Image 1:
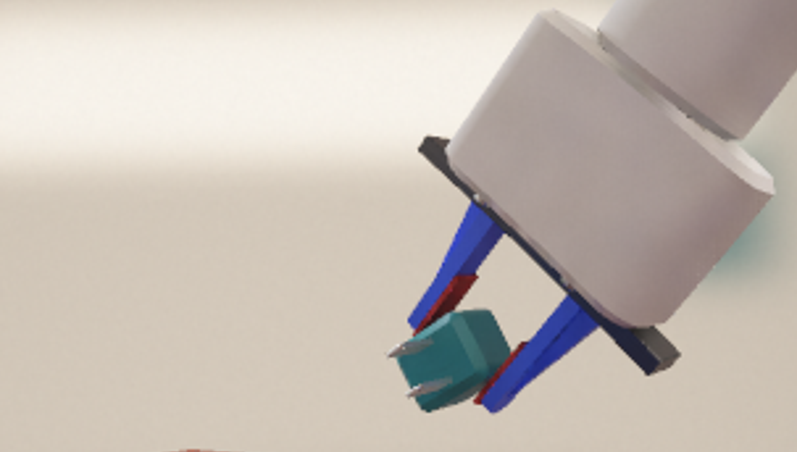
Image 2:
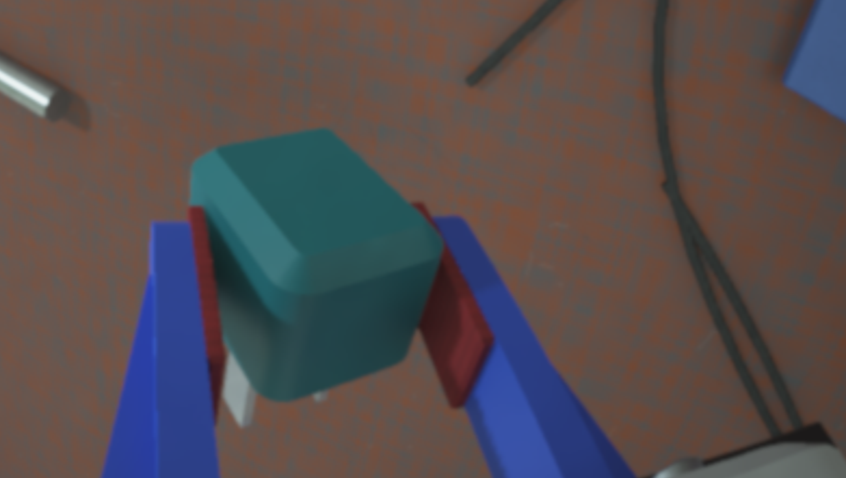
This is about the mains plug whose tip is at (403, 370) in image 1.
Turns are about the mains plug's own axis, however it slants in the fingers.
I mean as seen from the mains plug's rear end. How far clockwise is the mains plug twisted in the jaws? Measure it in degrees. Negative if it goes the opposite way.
-18
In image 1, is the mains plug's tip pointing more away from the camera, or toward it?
toward
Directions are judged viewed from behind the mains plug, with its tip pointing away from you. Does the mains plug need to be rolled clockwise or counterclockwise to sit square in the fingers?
clockwise
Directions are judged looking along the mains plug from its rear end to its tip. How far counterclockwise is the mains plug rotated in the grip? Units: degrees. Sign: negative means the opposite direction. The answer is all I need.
18
